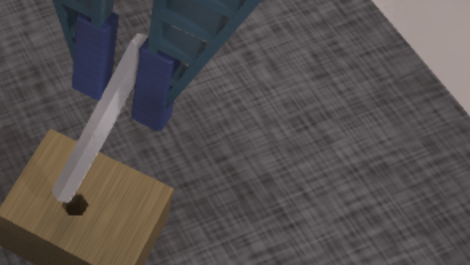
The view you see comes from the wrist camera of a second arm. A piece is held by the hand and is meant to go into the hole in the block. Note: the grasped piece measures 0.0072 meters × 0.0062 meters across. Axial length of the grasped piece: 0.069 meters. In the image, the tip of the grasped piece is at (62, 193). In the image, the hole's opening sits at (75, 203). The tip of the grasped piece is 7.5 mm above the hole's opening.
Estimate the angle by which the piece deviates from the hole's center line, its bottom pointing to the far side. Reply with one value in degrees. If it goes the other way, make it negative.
-8

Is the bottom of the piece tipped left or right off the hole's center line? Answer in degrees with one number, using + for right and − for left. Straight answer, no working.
-15

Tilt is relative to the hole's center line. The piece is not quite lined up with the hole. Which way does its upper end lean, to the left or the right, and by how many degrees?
To the right, 15°

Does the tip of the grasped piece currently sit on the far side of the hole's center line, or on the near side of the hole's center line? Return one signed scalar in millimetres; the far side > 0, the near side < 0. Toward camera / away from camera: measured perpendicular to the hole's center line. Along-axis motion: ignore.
-1.3

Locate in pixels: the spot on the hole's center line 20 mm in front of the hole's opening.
(78, 170)

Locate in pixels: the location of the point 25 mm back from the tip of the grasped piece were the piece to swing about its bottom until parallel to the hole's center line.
(66, 149)

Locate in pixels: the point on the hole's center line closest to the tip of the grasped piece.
(76, 191)

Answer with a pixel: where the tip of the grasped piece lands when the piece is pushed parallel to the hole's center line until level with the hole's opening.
(61, 206)

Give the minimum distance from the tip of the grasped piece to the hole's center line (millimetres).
4.2
